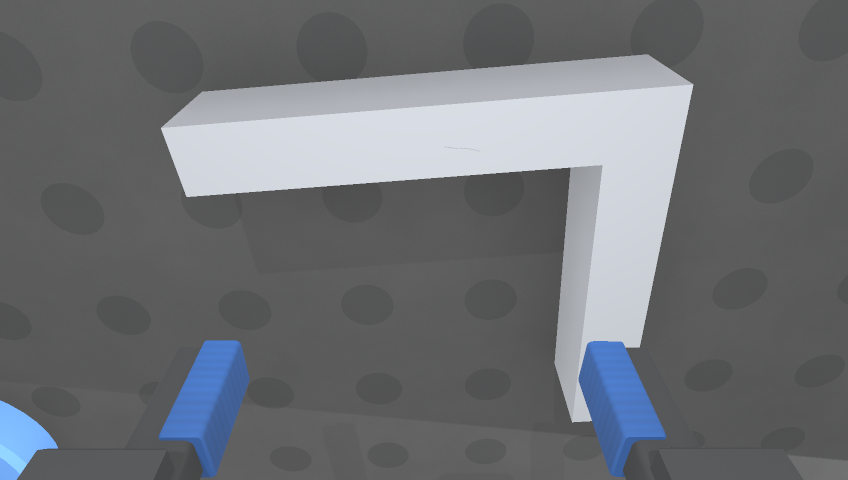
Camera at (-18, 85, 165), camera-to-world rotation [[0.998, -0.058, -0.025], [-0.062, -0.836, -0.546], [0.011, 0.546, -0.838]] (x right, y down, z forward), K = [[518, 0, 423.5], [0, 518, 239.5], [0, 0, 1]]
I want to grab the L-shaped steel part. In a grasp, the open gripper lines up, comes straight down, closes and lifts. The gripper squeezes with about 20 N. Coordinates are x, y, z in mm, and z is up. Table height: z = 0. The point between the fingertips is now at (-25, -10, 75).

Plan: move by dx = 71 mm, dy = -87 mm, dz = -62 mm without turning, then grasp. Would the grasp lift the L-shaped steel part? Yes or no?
No

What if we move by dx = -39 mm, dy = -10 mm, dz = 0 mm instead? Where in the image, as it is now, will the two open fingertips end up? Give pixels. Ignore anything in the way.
(104, 394) and (426, 394)

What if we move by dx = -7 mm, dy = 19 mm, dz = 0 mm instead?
(195, 301) and (561, 302)
